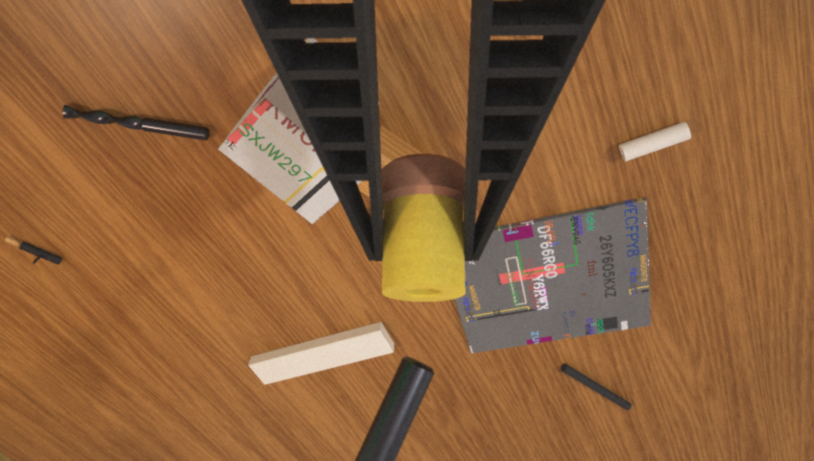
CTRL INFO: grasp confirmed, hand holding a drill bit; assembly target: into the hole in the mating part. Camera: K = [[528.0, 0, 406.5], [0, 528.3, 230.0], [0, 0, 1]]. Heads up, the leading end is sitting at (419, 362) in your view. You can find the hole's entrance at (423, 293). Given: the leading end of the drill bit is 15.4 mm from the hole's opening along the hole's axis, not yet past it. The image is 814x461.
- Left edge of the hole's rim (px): (405, 293)
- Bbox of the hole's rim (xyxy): [406, 289, 441, 296]
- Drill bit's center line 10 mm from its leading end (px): (399, 407)
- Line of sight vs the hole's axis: 77.5 degrees
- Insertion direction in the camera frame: [0.01, -0.94, 0.33]
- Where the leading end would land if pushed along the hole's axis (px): (419, 289)
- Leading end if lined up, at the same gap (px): (423, 364)
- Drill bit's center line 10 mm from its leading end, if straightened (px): (419, 413)
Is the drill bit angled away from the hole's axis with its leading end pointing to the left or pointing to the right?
Right
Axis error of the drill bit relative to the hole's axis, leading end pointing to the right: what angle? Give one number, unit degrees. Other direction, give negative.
25.2
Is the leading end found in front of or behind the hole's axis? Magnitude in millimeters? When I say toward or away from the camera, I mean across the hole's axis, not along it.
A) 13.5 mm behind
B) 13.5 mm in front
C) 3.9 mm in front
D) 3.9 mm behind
C
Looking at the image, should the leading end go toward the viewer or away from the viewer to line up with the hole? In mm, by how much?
3.9 mm away
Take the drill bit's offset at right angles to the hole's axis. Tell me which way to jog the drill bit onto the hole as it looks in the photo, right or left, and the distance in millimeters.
Right, 0.8 millimeters
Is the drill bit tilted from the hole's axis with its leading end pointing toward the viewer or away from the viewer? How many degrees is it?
8.8 degrees toward
